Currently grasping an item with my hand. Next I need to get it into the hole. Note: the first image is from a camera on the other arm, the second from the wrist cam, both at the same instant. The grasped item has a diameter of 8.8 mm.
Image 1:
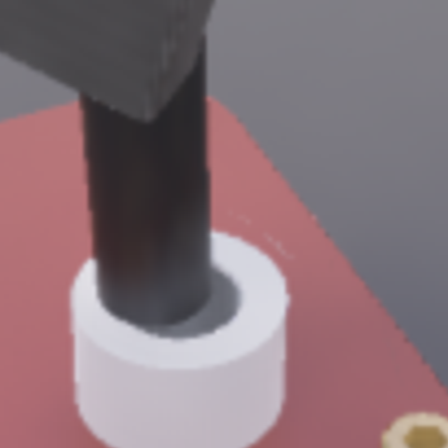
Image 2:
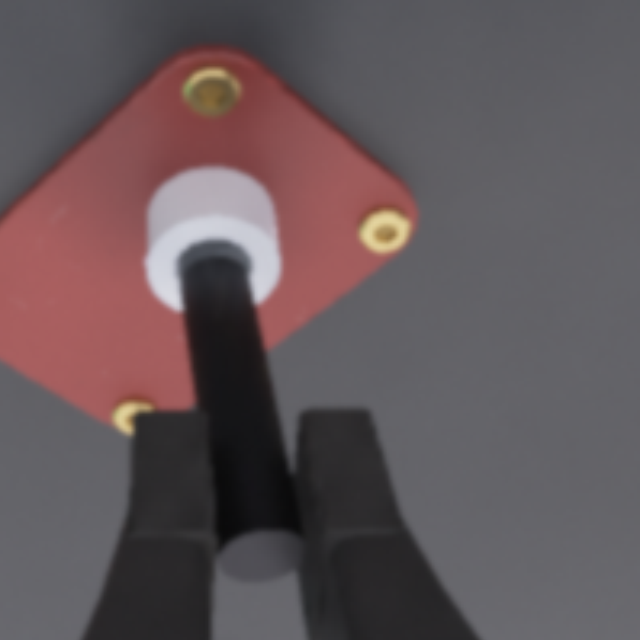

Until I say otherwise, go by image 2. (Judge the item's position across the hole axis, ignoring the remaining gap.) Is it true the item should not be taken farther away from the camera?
Yes

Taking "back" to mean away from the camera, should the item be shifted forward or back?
forward

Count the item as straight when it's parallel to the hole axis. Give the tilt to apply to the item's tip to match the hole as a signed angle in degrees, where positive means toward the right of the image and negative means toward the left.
+5°

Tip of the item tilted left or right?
Left
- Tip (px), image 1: (154, 285)
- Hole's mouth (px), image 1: (179, 296)
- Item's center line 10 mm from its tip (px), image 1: (148, 186)
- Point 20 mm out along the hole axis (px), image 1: (179, 75)
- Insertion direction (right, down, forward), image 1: [0.02, 0.71, 0.71]
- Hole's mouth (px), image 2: (213, 268)
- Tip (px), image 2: (214, 283)
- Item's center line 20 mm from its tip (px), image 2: (235, 403)
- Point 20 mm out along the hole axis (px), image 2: (220, 388)
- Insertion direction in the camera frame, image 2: [0.01, -0.56, 0.83]
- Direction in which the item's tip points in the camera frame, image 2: [-0.07, -0.56, 0.83]
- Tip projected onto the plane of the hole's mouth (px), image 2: (214, 280)
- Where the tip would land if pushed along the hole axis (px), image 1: (154, 290)

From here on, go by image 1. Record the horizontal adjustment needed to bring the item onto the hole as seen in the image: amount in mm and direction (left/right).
1.8 mm right

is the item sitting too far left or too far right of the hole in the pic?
too far left
